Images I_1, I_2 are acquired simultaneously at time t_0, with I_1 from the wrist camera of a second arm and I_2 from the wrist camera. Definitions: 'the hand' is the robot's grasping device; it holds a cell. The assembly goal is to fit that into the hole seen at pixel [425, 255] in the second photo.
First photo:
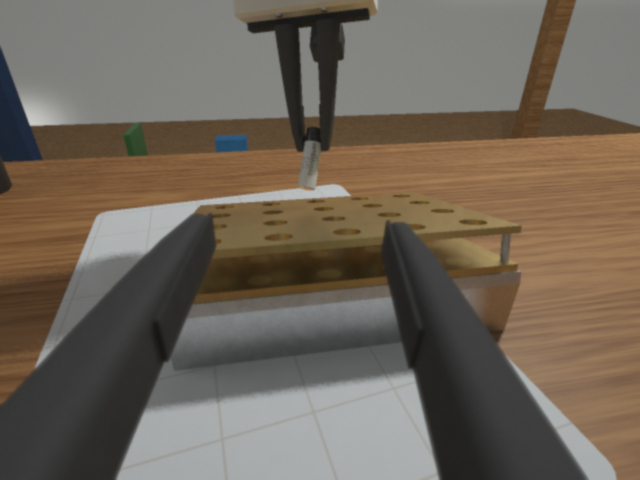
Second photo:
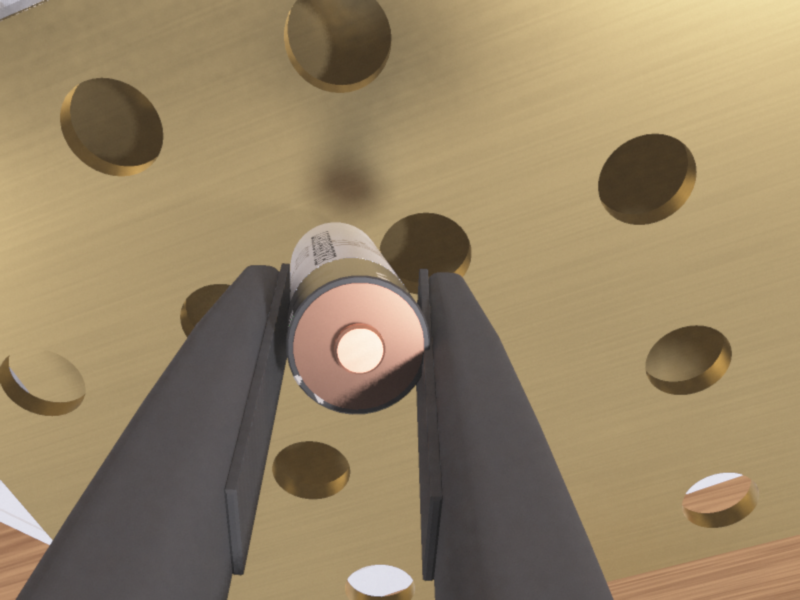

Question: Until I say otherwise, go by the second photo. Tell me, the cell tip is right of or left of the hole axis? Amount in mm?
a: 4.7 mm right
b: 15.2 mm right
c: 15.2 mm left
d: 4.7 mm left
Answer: c
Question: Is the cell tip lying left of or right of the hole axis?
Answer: Left
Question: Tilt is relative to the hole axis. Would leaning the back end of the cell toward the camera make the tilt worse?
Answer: Yes
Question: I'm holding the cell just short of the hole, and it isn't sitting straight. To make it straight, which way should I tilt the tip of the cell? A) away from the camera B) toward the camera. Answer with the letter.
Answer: B
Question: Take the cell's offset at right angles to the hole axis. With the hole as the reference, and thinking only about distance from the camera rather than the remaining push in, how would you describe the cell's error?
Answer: Closer to the camera than the target
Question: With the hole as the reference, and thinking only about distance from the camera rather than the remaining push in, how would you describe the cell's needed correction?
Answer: Further from the camera
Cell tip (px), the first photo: (306, 188)
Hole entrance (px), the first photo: (323, 208)
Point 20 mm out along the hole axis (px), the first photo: (322, 184)
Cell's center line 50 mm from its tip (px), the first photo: (315, 129)
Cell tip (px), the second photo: (335, 266)
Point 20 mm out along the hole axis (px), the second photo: (429, 312)
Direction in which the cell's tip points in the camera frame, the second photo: [-0.13, -0.20, 0.97]
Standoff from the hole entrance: 15.5 mm
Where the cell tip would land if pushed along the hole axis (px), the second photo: (341, 225)
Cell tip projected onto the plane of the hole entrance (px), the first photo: (307, 207)
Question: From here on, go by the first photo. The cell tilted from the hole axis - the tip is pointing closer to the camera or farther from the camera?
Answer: Closer
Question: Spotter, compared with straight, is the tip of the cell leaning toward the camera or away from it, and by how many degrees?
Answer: Toward the camera, 17°
